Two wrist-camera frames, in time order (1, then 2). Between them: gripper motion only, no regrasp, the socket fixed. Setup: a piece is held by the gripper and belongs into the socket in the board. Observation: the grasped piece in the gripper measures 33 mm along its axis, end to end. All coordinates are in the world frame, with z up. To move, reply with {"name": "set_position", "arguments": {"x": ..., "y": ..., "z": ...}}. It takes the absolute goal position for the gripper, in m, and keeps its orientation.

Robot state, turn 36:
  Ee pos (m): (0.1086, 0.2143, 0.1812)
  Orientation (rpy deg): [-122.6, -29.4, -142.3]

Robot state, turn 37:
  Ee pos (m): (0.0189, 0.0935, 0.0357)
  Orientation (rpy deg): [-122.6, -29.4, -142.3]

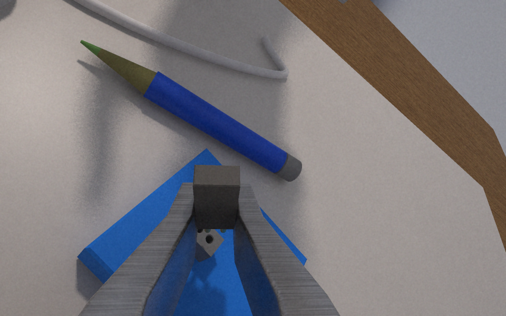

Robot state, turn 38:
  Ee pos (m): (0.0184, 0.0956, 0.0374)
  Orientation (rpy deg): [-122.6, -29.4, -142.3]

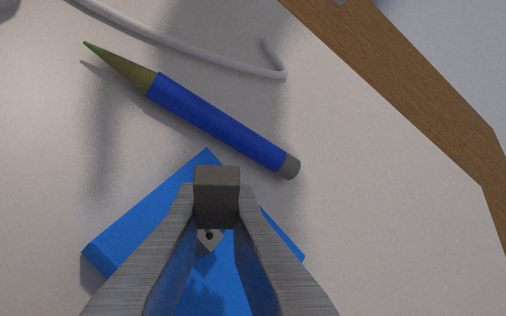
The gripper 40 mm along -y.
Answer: {"name": "set_position", "arguments": {"x": 0.0184, "y": 0.0556, "z": 0.0374}}
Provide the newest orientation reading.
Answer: [-122.6, -29.4, -142.3]
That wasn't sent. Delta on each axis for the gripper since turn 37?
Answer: (-0.0005, 0.0021, 0.0017)
